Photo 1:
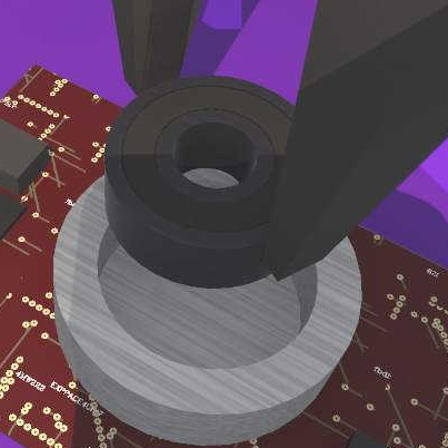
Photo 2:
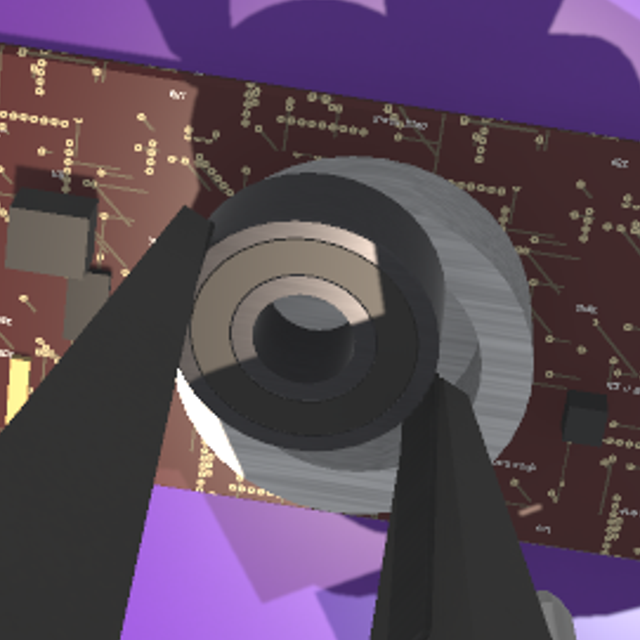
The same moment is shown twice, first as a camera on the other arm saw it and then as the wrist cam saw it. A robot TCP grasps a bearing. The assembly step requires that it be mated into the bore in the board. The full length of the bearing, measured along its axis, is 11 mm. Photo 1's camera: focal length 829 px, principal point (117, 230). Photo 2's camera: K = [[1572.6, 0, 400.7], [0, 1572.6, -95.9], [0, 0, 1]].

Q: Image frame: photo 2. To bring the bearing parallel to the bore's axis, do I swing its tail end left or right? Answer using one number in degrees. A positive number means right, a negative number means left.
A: 2
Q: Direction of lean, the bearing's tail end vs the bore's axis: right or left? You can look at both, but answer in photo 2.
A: left
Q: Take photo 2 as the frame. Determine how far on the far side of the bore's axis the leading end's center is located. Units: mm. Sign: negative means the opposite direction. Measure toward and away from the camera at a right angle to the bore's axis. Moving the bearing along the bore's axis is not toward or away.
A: -10.6
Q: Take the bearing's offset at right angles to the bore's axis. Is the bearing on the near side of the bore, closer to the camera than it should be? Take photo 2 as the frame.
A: Yes
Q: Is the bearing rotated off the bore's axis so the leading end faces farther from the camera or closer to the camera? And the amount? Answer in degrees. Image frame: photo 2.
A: 1° closer
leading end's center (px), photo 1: (207, 199)
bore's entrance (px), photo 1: (207, 267)
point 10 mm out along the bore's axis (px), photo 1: (217, 230)
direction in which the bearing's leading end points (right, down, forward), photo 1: [-0.01, 0.56, 0.83]
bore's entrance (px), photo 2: (352, 363)
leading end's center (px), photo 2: (316, 287)
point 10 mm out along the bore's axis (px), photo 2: (345, 410)
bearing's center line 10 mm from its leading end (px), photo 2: (304, 333)
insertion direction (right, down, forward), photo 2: [0.05, -0.31, 0.95]
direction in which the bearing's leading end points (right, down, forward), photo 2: [0.09, -0.32, 0.94]
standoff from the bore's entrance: 0.8 mm
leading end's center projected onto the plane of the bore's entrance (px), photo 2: (317, 284)
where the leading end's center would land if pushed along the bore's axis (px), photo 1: (206, 202)
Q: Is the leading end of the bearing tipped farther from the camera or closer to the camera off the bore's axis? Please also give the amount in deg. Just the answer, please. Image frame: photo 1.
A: 1° farther
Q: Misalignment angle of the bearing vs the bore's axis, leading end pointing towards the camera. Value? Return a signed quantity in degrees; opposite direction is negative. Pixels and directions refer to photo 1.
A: -1
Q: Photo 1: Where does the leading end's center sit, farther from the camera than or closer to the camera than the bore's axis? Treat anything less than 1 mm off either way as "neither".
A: farther
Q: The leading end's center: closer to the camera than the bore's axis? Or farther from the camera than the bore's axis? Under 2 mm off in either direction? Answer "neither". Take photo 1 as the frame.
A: farther
